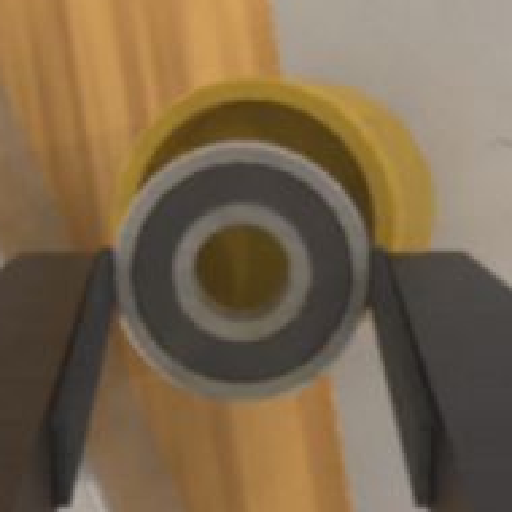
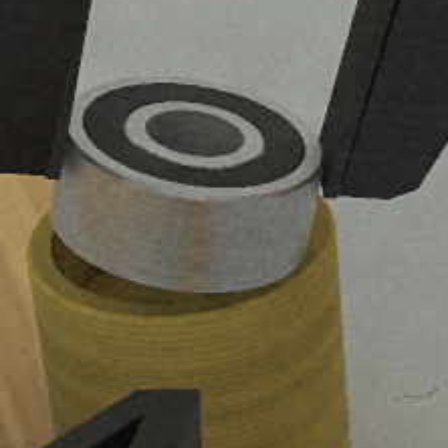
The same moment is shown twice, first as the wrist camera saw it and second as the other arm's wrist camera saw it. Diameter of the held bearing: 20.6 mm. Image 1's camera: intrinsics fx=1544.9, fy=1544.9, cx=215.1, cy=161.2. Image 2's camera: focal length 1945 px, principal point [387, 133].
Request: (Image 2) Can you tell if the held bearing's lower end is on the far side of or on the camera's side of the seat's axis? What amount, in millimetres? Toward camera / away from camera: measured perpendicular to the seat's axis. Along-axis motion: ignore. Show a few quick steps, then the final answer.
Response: Image 2: leading end at [179, 223], seat at [181, 231]
Image 1: leading end at [241, 263], seat at [251, 223]
Let g be the gap along the axis, d the offset away from image 2's camera, and s the offset to the right in image 2
s ≈ 0.0 mm
In image 2 it looks 0.6 mm out along the axis: 0.85 g + 0.52 d = 0.6
In image 1 it looks 2.9 mm across the axis (down is positive): -0.93 d + 0.37 s = 2.9
Solving: g = 2.6 mm, d = -3.1 mm
Answer: 3.1 mm to the camera's side

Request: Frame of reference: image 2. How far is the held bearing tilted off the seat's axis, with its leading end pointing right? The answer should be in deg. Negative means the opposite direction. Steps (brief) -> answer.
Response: Leading end at [179, 223]
10 mm back along its center line: [198, 111]
If it were straight, that would be at [167, 113]
The difference has a component of 31.4 px right
At about 13.02 px/mm, that's 31.4 / 13.02 = 2.4 mm
Its rear end leans asin(2.4 / 10) = 14° that way, so its leading end points left
Answer: -14

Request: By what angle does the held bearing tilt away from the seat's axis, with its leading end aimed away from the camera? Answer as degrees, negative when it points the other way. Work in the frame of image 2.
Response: -1

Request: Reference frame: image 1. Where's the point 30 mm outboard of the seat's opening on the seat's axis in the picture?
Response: [145, 257]

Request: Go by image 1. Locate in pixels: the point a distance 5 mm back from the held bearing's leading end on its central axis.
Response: [241, 269]

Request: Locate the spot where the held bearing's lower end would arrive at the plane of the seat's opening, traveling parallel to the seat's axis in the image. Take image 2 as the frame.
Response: [183, 251]

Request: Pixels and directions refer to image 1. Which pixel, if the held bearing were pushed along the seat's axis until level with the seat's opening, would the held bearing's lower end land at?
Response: [249, 260]
